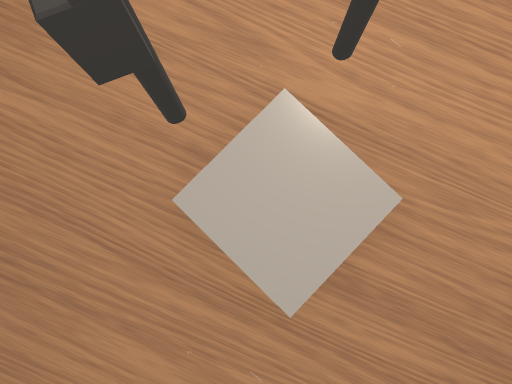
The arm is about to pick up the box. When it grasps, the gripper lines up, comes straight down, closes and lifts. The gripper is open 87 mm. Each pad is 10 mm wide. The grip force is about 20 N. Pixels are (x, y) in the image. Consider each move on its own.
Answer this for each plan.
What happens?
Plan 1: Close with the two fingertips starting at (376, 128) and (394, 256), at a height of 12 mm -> It slips out as the fingers close.
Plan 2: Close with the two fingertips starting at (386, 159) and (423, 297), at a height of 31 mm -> The fingers miss it, and close on air.
